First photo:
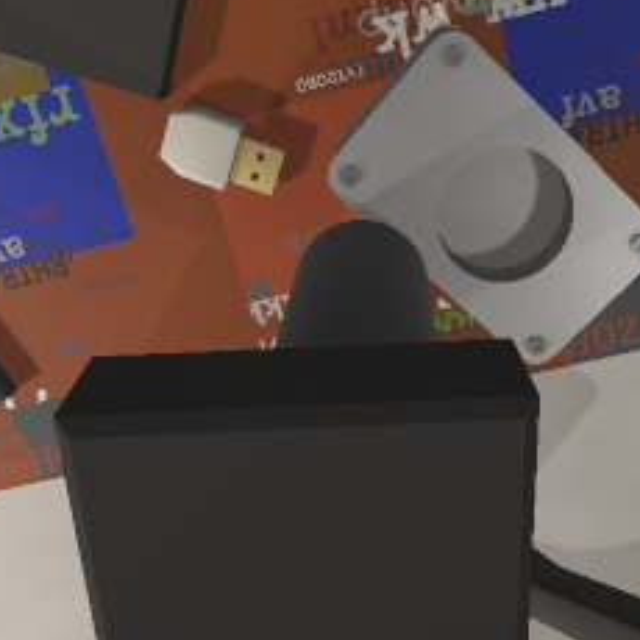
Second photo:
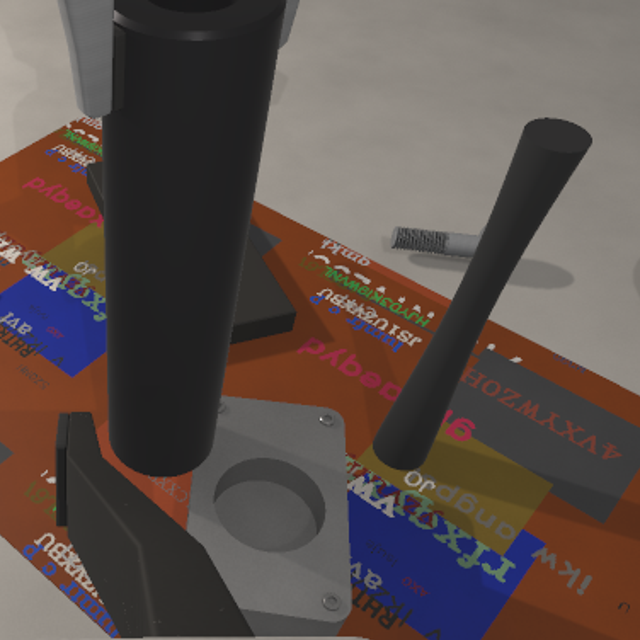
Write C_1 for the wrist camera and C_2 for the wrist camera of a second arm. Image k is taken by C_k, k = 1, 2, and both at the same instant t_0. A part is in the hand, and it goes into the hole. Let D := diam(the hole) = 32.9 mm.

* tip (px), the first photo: (361, 286)
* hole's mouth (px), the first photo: (505, 216)
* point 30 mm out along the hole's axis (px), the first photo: (521, 247)
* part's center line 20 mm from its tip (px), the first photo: (359, 312)
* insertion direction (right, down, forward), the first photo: [0.02, -0.44, 0.90]
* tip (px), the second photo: (161, 433)
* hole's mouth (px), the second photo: (269, 503)
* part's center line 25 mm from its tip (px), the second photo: (164, 380)
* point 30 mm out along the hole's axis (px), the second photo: (287, 443)
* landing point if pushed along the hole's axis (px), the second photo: (160, 447)
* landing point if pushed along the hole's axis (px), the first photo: (362, 278)

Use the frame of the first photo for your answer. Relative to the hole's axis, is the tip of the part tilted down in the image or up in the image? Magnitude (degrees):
0°

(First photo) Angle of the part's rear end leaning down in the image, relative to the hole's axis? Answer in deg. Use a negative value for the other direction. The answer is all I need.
0

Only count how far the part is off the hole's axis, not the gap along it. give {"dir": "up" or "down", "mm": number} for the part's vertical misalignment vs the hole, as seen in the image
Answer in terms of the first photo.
{"dir": "down", "mm": 16}

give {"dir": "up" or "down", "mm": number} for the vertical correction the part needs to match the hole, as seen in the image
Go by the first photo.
{"dir": "up", "mm": 16}
